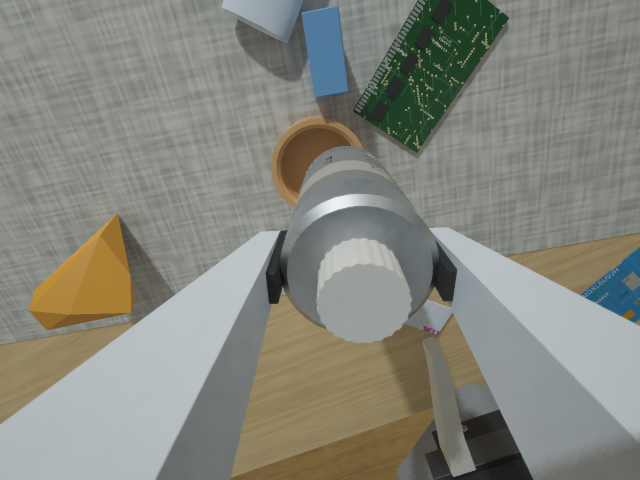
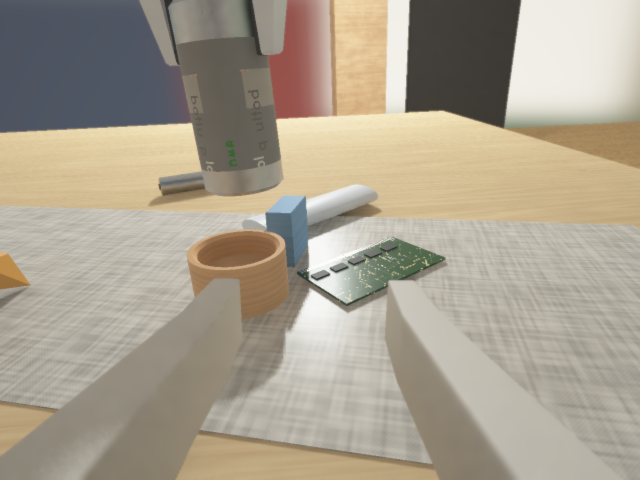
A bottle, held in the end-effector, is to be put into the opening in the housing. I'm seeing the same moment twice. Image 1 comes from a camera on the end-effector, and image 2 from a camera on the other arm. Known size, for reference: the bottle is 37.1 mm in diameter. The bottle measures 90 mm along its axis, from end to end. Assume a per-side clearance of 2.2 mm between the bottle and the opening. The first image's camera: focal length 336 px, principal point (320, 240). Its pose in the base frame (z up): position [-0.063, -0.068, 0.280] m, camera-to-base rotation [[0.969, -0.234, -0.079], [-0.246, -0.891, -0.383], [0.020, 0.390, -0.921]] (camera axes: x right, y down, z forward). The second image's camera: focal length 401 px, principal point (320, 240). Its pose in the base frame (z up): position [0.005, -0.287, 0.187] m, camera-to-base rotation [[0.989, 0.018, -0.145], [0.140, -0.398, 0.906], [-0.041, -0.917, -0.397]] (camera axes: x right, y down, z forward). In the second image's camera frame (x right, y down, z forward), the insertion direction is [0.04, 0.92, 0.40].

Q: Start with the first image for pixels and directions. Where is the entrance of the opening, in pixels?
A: (319, 169)
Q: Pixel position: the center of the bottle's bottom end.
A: (345, 188)
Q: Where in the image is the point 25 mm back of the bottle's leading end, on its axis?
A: (348, 205)
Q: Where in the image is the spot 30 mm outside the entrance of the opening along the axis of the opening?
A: (320, 182)
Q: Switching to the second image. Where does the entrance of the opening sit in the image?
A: (236, 247)
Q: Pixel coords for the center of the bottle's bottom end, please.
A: (245, 186)
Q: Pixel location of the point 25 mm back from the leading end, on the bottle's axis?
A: (236, 132)
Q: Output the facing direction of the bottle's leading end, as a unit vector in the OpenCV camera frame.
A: [0.09, 0.92, 0.38]
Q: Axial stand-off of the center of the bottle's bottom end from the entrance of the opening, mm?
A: 34.4 mm
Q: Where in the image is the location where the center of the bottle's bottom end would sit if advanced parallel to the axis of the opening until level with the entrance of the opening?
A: (253, 251)
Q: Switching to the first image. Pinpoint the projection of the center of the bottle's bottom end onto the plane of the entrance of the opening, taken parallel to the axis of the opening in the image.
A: (339, 172)
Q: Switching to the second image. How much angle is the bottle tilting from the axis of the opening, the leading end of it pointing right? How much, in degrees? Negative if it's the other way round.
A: 2
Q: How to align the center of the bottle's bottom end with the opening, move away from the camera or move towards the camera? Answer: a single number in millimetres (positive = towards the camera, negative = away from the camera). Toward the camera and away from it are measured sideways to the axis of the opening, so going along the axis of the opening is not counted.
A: -7.7
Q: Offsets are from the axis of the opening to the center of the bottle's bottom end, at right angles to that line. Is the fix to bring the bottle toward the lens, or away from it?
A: Away from the lens, 7.7 mm.
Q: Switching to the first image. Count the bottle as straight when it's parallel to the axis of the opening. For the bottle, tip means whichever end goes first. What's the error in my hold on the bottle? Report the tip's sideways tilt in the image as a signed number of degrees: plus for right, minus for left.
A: 3°
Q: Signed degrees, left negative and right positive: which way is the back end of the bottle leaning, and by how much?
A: -3°
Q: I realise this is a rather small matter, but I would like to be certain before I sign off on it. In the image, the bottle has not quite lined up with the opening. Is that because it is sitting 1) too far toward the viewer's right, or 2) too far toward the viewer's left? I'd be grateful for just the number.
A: 1
